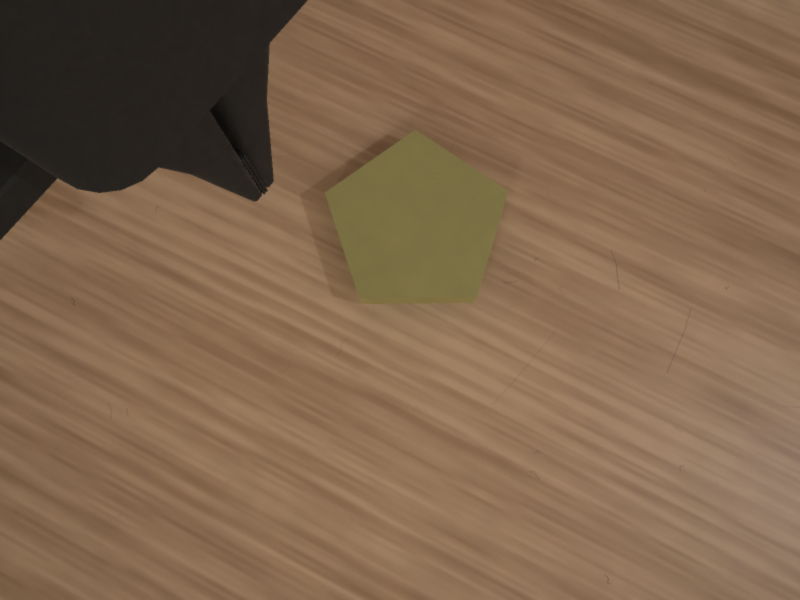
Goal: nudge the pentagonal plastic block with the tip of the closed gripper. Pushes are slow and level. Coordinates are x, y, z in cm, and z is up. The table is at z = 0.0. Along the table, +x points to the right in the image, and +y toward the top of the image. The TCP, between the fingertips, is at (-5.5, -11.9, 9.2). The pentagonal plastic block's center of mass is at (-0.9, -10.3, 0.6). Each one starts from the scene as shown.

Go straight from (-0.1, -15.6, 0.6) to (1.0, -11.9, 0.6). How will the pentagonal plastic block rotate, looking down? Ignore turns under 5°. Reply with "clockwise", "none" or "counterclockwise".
counterclockwise

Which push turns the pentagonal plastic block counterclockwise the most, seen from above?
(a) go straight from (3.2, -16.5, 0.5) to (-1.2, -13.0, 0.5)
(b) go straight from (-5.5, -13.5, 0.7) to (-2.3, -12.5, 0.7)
(b)
